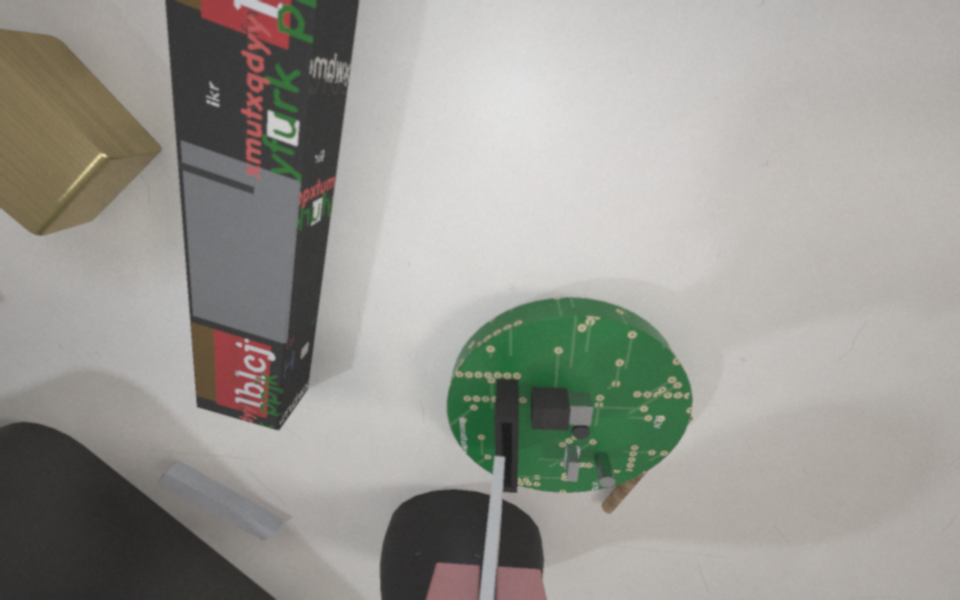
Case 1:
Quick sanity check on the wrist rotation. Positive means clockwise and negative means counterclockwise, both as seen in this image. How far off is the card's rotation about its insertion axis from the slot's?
2°
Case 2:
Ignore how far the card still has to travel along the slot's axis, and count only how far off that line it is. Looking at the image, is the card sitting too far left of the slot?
Yes
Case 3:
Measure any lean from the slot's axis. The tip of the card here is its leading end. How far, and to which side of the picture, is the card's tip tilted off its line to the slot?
2° to the right
